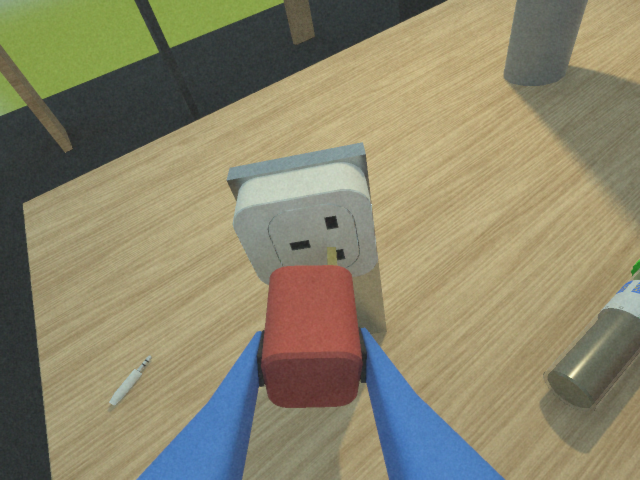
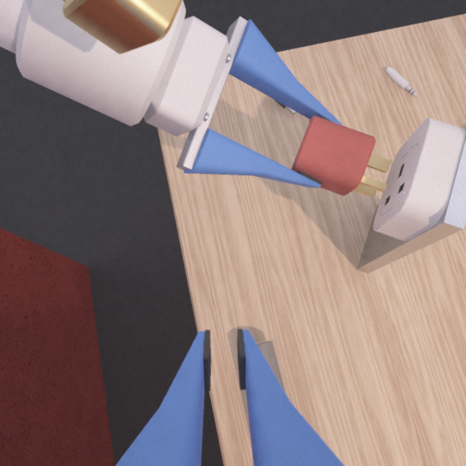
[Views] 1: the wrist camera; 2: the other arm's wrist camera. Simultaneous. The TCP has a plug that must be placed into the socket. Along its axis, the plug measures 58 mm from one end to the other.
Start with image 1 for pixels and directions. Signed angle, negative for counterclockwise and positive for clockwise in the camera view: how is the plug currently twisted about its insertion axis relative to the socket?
11°
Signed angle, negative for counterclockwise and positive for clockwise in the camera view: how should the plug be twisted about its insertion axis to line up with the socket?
-11°
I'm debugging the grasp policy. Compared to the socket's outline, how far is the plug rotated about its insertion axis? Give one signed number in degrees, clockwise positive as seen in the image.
11°
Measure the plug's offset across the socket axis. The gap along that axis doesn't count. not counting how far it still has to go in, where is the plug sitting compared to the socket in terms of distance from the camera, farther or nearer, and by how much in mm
farther, 10.7 mm
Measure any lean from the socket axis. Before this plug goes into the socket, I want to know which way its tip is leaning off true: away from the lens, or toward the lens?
Away from the lens
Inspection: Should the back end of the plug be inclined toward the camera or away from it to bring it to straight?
The back end should be inclined 2° away from the camera.
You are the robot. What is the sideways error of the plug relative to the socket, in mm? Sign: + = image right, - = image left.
-2.6 mm
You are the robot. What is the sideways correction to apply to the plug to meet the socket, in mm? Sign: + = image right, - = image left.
+2.6 mm
